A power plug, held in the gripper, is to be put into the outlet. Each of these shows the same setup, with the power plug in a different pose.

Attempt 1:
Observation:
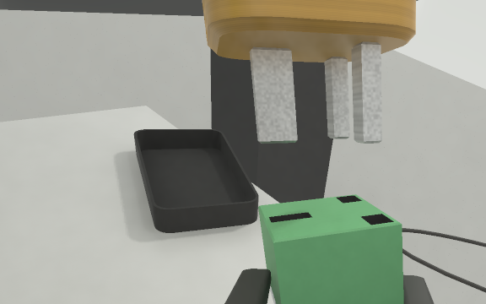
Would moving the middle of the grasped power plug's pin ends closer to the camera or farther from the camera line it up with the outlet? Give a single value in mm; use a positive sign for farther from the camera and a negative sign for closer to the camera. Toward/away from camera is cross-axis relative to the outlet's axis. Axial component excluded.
-2.1
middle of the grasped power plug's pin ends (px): (311, 141)
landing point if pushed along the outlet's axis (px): (317, 211)

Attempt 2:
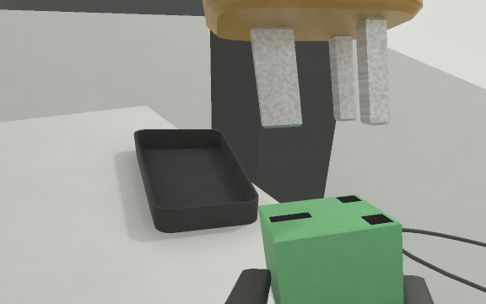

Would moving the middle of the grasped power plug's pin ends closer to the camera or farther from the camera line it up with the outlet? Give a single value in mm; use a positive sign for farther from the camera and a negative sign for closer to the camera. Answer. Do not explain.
0.2
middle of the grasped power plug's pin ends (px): (316, 124)
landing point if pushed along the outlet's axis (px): (324, 213)
